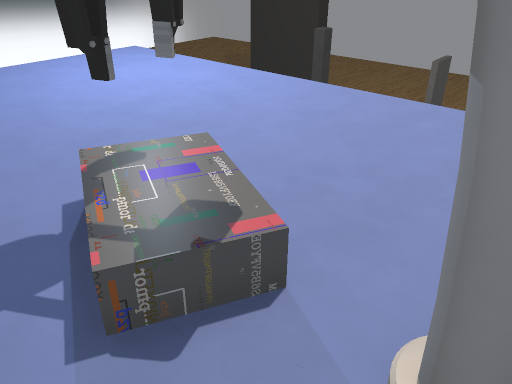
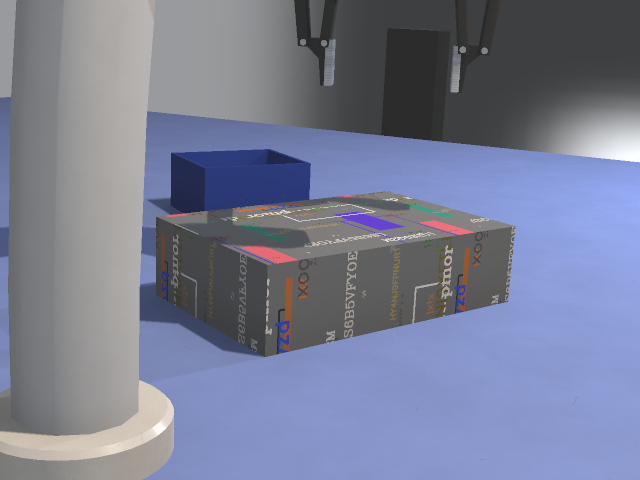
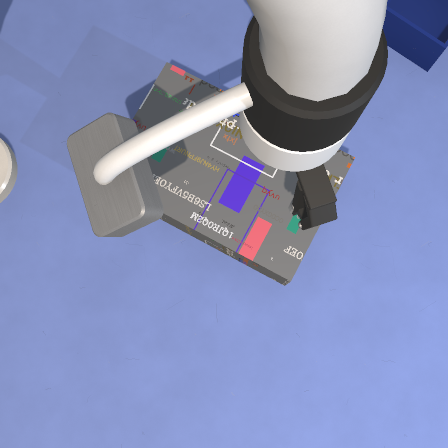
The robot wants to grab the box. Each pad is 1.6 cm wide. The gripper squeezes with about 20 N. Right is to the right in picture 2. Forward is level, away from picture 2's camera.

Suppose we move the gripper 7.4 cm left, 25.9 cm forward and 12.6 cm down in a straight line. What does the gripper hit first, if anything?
The tray
